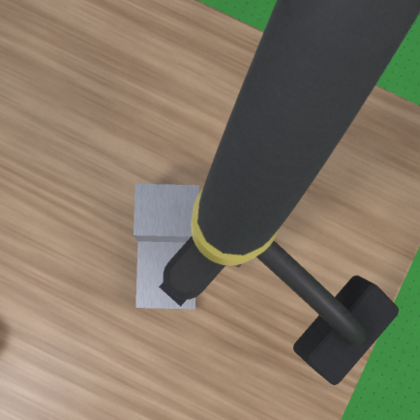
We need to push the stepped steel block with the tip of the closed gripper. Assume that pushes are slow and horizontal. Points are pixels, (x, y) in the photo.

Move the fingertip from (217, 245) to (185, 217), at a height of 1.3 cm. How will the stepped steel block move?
It slides, and turns counterclockwise by about 25° (seen from above).
